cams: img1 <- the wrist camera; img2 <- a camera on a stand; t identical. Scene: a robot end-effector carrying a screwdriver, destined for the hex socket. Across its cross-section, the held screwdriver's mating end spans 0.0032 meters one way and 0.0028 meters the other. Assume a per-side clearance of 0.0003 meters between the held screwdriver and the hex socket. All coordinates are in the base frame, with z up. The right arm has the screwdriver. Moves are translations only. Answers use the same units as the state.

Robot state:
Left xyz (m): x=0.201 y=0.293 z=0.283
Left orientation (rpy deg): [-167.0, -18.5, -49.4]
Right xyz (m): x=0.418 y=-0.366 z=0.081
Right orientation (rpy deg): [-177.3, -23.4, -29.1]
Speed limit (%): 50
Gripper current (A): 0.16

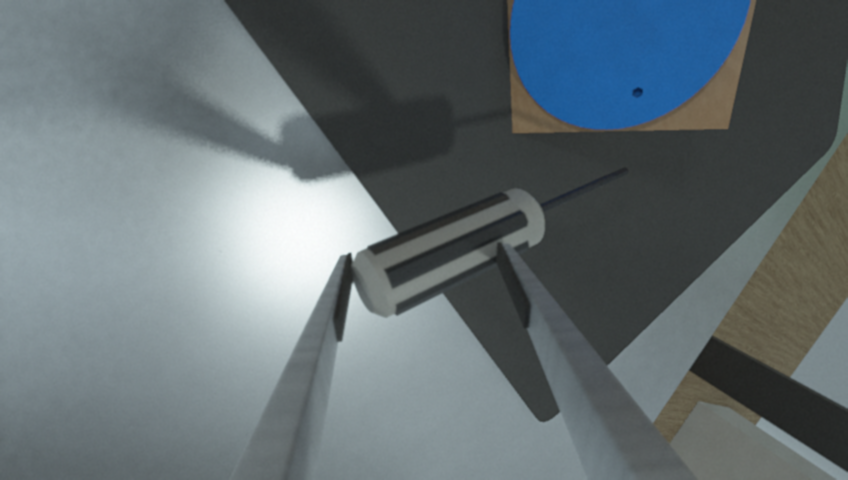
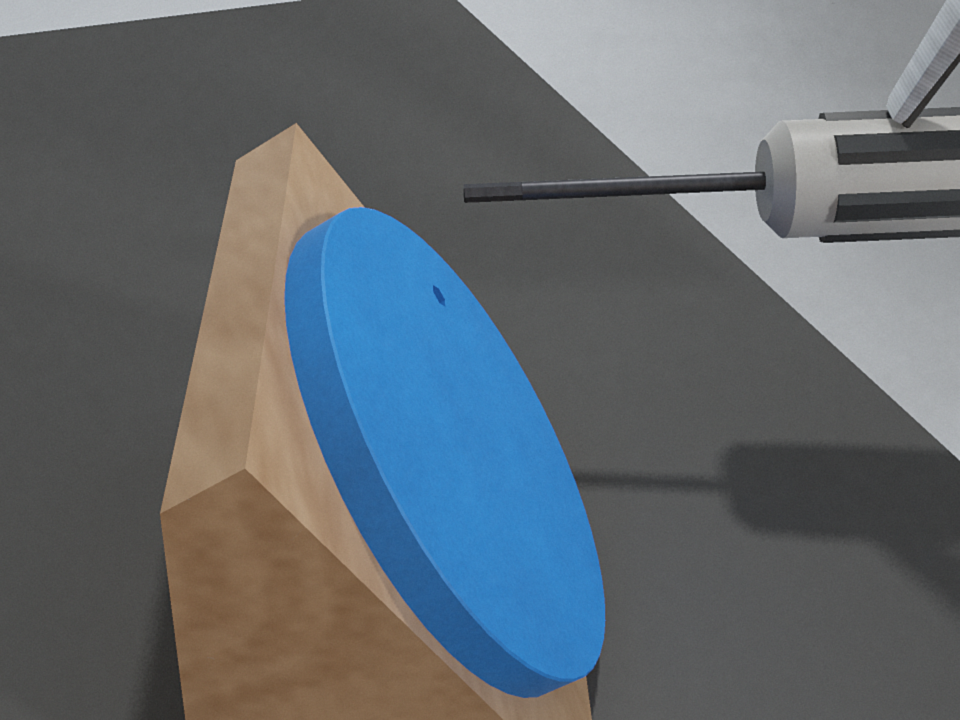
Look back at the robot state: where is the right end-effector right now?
x=0.418 y=-0.366 z=0.081
